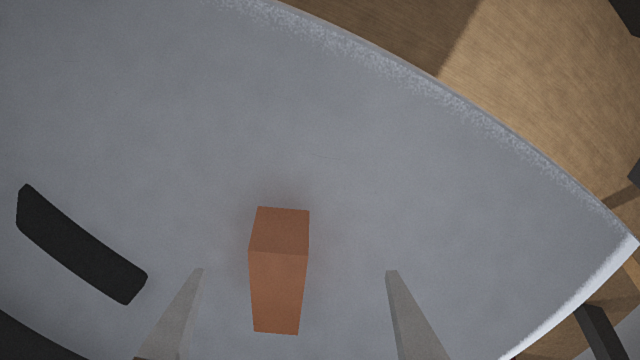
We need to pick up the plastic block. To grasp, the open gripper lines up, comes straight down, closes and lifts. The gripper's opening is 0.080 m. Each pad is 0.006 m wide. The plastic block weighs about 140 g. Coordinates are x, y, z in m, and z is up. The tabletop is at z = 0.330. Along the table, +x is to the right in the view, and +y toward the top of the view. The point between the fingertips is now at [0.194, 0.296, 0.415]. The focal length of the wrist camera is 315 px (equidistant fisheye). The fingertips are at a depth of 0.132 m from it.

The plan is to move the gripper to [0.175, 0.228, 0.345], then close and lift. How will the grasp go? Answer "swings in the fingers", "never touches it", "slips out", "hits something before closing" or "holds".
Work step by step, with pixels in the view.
Open fingertips: [226, 259] and [332, 260]
Their height above the table: 0.015 m
Way in: clear.
The fingers overlap it by 0.029 m from their tips.
Width at the pads: 0.037 m
Once gripped, the pads press on it about 5° from head-on.
Weight: about 140 g
Center of mass: [278, 277], 0.012 m horizontally from the middle of where it's gripped
The pads can hold that.
Answer: holds

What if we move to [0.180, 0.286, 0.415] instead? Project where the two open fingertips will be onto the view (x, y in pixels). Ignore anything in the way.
[185, 284] and [353, 289]

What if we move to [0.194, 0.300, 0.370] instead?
[225, 203] and [372, 203]

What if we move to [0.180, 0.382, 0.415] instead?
[117, 85] and [372, 71]

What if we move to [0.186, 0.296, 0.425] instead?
[185, 288] and [371, 292]

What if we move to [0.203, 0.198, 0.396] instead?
[260, 339] and [373, 338]

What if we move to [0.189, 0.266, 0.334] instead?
[239, 211] and [353, 211]

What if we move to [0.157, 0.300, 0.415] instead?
[135, 260] and [301, 269]
